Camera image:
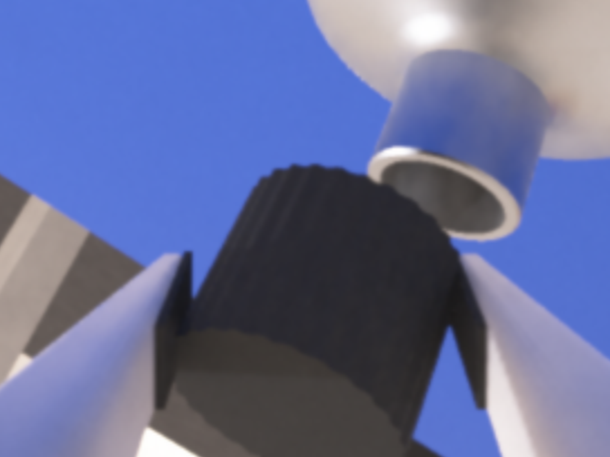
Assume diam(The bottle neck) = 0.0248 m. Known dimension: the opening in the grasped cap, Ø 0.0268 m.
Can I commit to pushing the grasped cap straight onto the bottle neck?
No. Swing the grasped cap's rear end 8.9° away from the camera, pivoting on its leading end. Shift the grasped cap 9.9 mm right and 8.2 mm away from the camera. Then push it straight on.
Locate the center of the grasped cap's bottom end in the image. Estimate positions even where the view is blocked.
(353, 242)
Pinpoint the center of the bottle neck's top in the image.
(441, 198)
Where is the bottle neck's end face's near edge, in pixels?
(456, 163)
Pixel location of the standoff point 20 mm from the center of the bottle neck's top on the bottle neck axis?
(400, 317)
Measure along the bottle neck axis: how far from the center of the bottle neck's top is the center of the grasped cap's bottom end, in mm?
15.8 mm
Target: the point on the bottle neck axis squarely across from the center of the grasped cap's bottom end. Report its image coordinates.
(409, 290)
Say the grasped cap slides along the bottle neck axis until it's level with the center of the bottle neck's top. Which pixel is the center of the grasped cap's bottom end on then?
(389, 150)
